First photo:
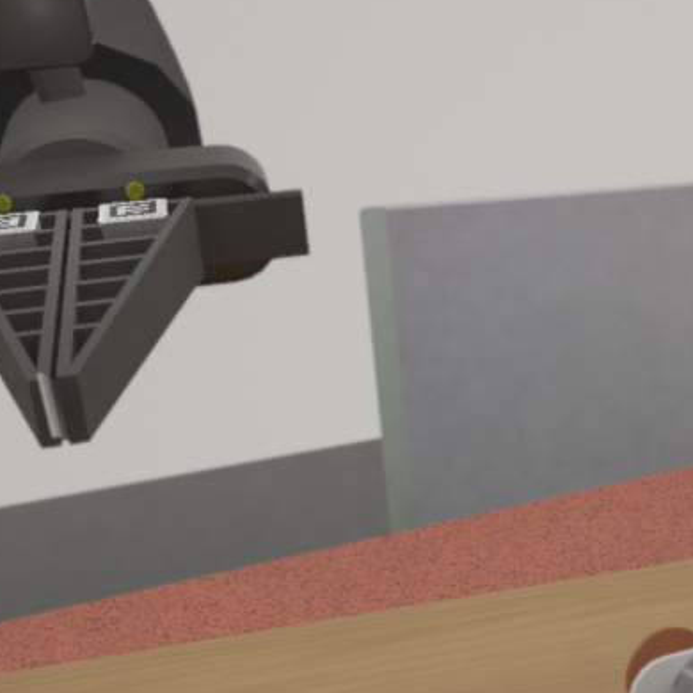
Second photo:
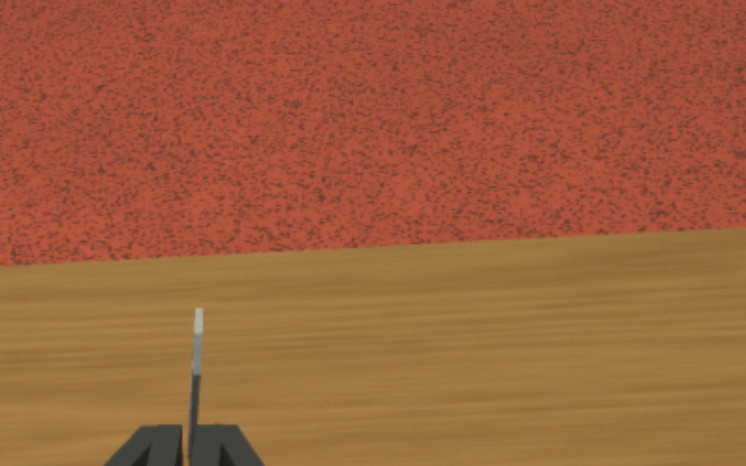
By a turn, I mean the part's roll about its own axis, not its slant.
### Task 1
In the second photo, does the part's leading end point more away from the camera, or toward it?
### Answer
away
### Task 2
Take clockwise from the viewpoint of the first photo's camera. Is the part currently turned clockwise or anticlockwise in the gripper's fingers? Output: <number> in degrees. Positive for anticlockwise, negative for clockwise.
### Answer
5
